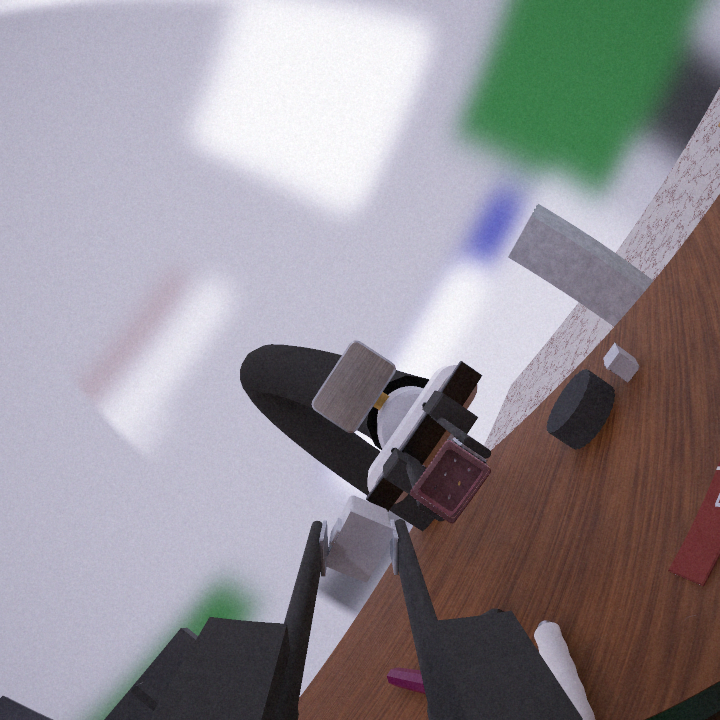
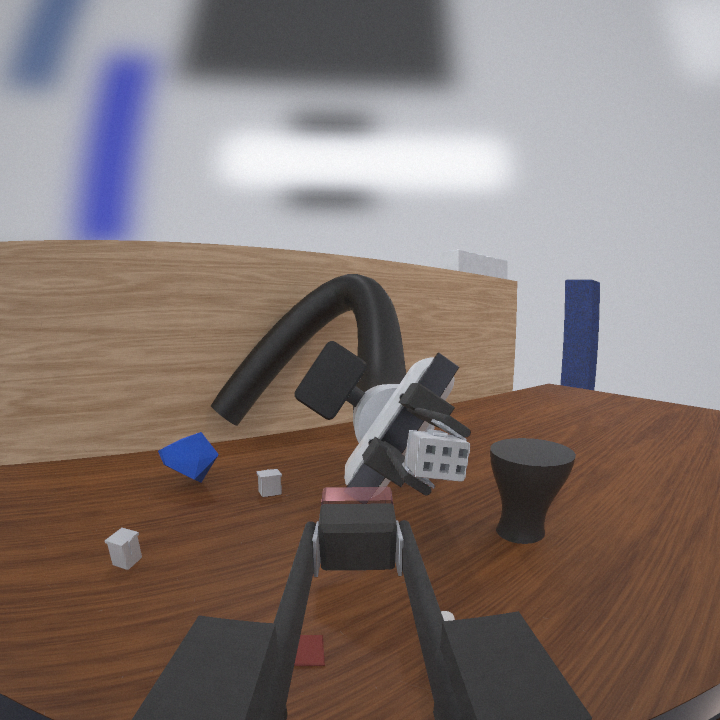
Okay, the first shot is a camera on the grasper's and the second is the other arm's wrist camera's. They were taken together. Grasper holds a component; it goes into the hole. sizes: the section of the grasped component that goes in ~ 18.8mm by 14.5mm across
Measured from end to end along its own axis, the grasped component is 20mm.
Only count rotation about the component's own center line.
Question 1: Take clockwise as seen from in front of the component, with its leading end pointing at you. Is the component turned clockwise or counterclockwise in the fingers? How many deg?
counterclockwise, 26°
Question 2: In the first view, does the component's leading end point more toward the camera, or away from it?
away
